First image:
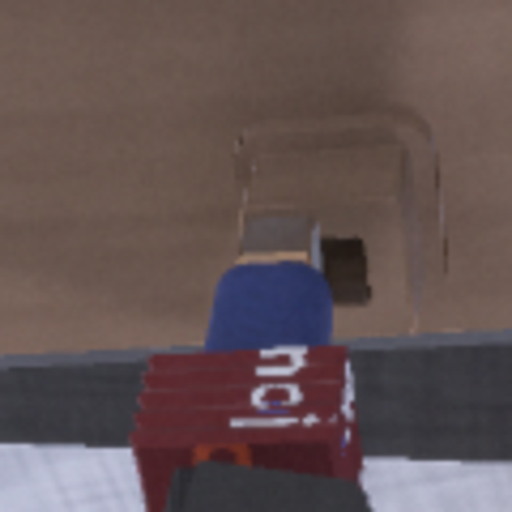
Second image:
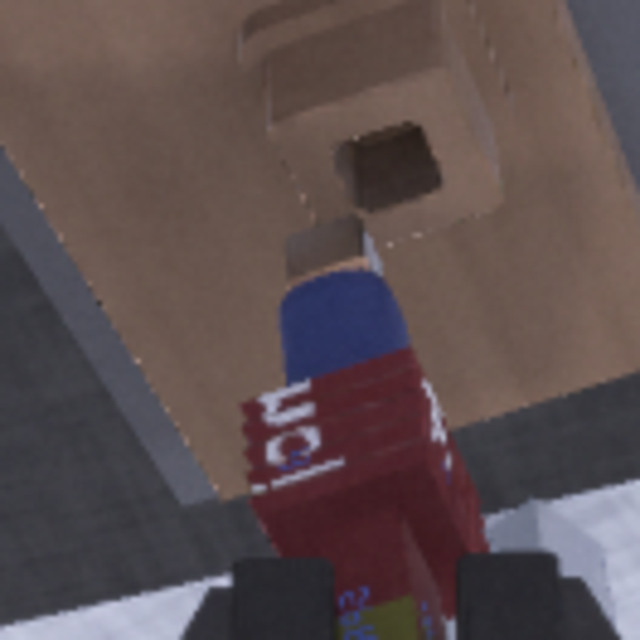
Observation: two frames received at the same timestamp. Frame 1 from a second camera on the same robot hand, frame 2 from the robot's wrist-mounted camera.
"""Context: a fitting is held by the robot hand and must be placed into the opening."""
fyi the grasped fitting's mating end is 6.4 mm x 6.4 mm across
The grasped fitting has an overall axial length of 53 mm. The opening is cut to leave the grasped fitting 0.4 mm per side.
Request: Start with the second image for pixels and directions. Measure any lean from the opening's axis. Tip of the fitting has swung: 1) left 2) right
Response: 1
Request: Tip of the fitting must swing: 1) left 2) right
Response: 2
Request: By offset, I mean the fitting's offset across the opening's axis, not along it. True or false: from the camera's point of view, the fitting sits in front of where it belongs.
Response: False
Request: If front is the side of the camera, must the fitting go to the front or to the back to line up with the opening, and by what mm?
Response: To the front, 4 mm.
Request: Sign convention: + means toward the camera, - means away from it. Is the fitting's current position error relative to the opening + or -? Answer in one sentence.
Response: The error is -.
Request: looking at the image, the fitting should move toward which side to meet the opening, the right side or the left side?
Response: the right side
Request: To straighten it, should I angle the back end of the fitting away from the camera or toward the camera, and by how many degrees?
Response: Away from the camera, 3 degrees
